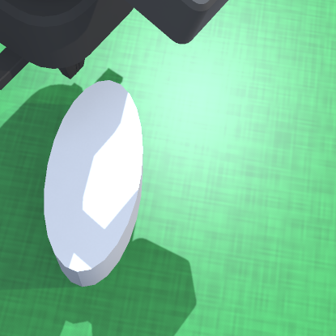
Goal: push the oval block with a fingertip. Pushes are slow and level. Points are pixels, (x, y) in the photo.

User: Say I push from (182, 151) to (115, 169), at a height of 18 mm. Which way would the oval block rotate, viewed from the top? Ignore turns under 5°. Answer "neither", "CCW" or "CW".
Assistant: neither
